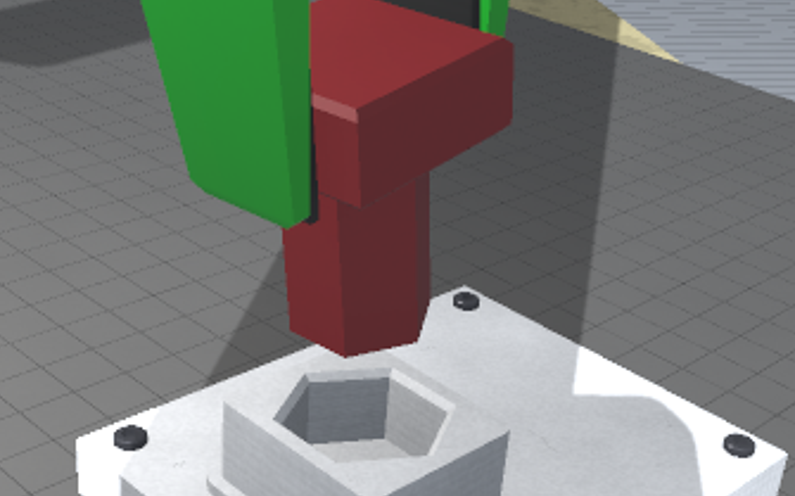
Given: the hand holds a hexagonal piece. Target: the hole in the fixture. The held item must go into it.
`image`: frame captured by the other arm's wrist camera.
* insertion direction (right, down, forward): [-0.09, 0.87, 0.49]
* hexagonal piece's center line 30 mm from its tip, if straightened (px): (376,104)
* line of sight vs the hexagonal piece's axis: 56.2°
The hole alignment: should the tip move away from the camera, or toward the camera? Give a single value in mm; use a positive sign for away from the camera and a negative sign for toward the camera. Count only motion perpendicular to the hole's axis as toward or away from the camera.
-10
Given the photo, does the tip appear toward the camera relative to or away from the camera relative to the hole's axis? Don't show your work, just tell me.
away
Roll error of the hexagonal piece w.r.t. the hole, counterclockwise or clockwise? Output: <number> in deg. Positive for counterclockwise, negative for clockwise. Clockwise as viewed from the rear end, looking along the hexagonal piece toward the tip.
5.1
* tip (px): (361,315)
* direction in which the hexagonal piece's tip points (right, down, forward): [0.01, 0.82, 0.57]
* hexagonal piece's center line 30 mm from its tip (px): (352,112)
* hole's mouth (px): (366,412)
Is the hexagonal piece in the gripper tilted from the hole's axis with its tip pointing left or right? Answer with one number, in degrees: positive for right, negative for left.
5.5
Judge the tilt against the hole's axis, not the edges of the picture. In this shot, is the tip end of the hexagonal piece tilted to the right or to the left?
It's tilted to the right.
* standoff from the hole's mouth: 9 mm
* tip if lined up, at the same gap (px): (371,352)
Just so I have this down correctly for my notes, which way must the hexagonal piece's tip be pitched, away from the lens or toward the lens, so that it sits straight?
Toward
